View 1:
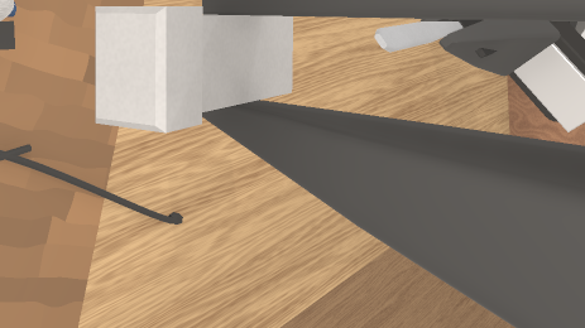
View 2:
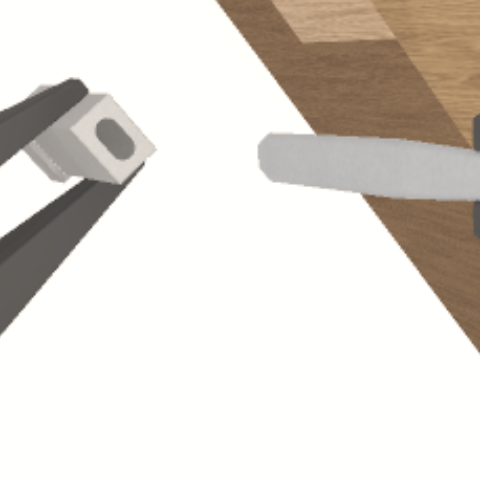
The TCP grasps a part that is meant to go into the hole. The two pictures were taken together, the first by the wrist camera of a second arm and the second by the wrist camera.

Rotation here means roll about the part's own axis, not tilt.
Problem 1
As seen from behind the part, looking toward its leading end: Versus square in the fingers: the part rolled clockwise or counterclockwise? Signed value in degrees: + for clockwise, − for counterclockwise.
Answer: -4
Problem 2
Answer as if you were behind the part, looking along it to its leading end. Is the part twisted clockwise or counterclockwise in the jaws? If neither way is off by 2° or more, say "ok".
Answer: Counterclockwise
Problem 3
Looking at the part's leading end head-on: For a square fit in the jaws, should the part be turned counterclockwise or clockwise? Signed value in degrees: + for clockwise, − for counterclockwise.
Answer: -4
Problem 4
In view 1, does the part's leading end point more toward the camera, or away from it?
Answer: Toward
